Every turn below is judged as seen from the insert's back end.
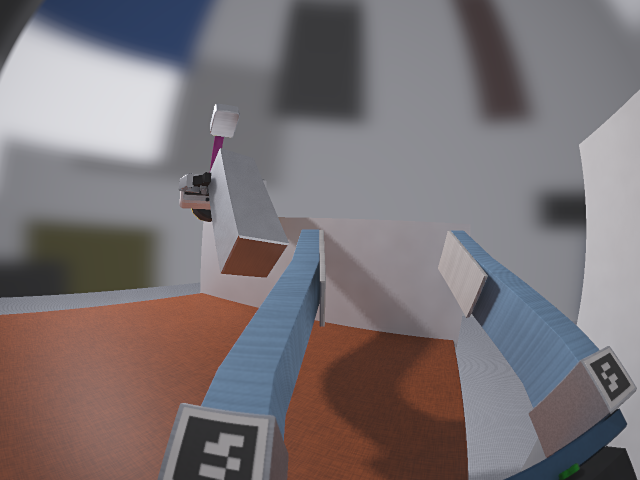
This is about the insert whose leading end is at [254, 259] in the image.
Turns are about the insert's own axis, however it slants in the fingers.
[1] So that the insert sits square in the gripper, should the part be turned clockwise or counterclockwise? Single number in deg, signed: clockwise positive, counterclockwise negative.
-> +10
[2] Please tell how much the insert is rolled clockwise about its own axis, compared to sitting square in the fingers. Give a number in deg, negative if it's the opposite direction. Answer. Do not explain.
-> -10
